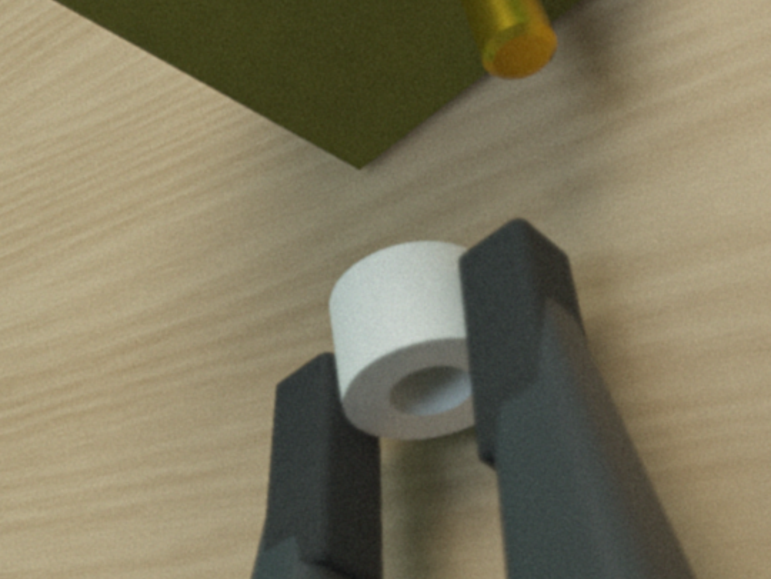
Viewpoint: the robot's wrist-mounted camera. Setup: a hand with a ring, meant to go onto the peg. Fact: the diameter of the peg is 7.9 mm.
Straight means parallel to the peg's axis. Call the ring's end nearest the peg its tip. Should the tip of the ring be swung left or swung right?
It should be swung left.
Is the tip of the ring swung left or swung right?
It's swung right.
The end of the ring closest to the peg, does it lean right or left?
It leans right.
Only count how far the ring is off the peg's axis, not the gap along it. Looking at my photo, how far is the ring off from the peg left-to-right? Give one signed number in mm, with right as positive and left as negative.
-18 mm
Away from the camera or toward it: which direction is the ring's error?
Away from the camera.
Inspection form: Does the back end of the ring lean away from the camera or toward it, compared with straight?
The back end leans 4° toward the camera.
